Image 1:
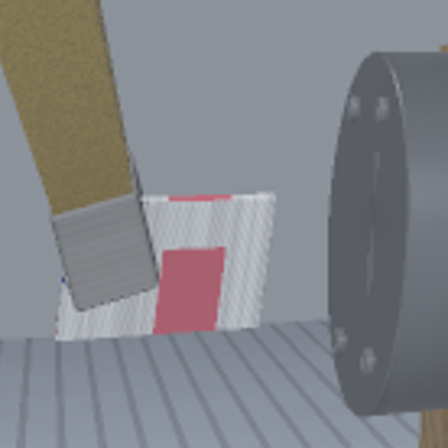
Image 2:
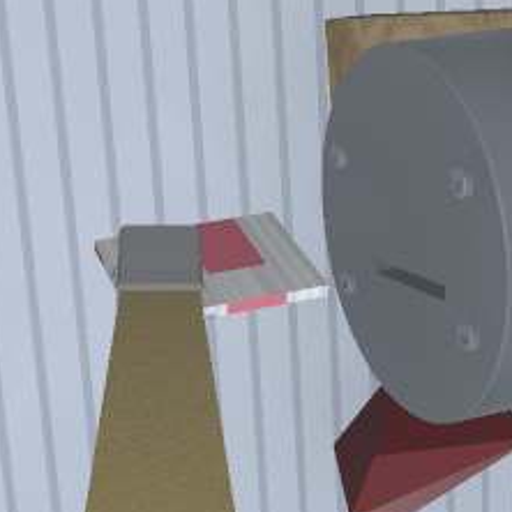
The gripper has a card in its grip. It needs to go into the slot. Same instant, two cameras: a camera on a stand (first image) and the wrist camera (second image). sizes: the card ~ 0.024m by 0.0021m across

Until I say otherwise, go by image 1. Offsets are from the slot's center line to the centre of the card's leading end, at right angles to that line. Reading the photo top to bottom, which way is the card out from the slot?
Toward the bottom
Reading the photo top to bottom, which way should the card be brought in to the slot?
Toward the top
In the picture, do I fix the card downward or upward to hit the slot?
Fix it upward in the picture.
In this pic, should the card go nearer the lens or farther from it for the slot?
Nearer
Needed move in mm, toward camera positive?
6.8 mm
